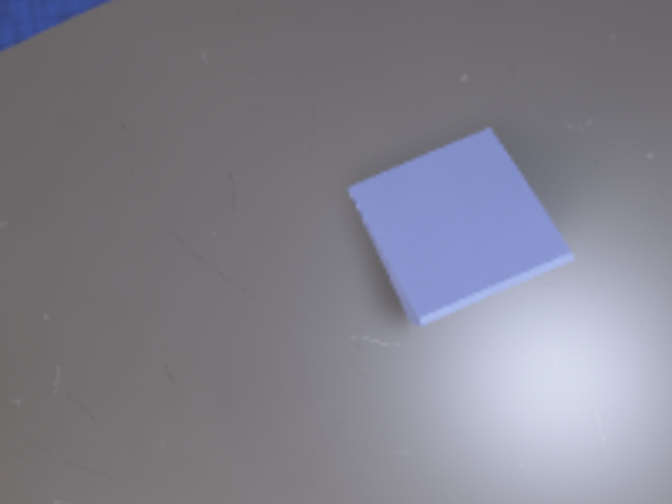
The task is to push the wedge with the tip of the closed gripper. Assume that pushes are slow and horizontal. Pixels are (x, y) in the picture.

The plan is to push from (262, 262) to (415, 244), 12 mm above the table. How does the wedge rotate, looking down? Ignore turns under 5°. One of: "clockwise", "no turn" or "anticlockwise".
no turn
